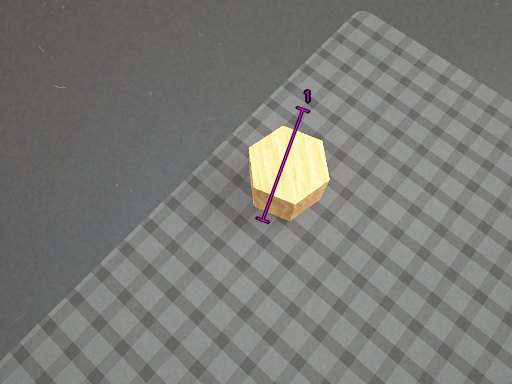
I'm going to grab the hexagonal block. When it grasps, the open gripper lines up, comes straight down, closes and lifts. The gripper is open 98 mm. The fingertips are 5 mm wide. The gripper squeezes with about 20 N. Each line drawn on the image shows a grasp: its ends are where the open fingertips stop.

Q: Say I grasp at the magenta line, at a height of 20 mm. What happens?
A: It's held firmly, and lifts cleanly.

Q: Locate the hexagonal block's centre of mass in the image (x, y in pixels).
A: [286, 174]
